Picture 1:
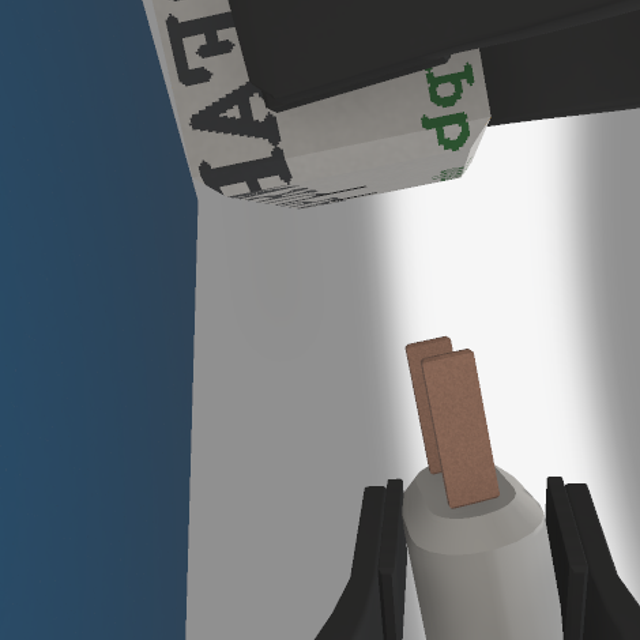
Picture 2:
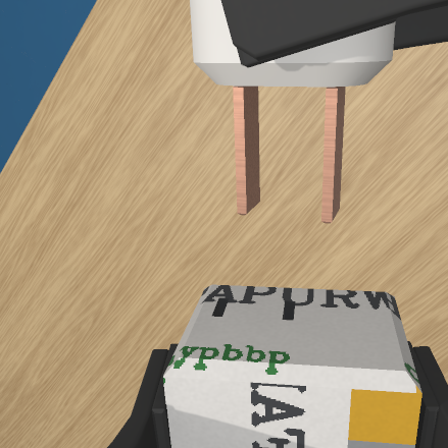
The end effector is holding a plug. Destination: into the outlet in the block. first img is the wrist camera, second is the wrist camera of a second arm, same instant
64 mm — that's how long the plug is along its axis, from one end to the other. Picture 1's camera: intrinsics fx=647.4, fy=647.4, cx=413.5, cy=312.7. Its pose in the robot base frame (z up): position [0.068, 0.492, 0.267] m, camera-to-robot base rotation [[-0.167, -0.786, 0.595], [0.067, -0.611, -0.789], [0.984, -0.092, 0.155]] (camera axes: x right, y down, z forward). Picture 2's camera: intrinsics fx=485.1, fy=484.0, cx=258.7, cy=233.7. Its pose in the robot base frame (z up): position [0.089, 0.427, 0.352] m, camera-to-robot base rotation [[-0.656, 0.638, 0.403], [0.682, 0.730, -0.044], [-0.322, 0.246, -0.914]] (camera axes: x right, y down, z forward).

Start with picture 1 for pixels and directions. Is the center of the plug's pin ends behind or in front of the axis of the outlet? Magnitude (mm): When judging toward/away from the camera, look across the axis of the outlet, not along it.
In front, 7.4 mm

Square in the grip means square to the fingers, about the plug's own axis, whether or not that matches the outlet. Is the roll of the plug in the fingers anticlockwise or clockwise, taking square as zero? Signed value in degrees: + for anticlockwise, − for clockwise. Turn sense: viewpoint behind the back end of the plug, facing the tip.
-12

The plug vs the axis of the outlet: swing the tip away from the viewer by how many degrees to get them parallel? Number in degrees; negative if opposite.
0

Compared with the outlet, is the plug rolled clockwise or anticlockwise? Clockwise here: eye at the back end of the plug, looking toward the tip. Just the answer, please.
Clockwise

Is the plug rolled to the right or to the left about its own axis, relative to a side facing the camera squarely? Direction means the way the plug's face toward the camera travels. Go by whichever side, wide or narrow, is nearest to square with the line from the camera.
Right
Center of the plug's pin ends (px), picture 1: (436, 346)
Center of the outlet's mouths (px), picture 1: (347, 194)
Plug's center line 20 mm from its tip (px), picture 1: (463, 493)
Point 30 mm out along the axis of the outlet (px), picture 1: (389, 406)
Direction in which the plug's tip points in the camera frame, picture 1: [-0.19, -0.98, -0.11]
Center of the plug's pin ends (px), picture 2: (288, 213)
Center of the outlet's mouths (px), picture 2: (254, 308)
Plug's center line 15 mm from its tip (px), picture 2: (289, 111)
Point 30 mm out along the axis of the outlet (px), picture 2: (250, 146)
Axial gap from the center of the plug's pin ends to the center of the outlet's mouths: 21.6 mm
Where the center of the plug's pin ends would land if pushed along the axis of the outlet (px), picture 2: (288, 335)
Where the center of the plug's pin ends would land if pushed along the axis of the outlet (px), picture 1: (404, 178)
